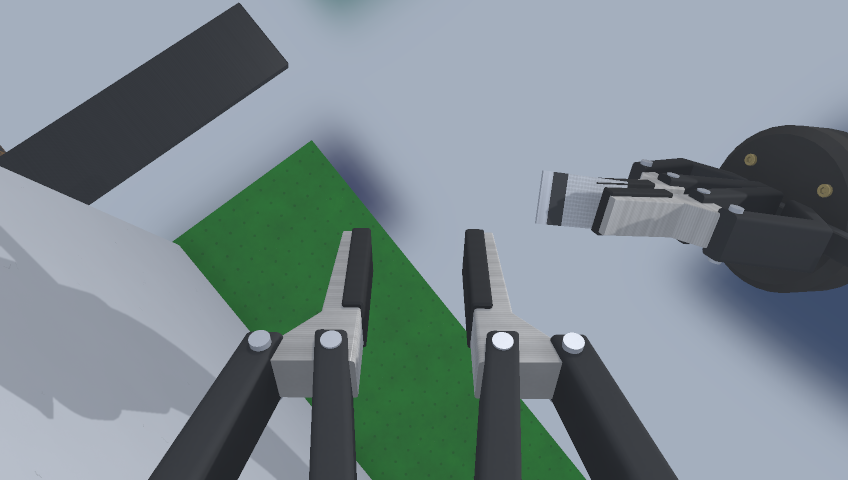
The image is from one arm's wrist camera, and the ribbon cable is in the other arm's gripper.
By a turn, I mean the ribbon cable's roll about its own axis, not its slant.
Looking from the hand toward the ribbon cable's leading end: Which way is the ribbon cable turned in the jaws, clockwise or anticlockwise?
clockwise
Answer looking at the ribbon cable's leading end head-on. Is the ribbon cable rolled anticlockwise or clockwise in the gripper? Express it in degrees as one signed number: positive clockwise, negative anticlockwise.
-19
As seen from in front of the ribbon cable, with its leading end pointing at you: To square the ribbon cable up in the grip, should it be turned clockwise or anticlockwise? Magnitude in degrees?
clockwise, 19°
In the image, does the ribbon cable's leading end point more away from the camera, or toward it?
toward
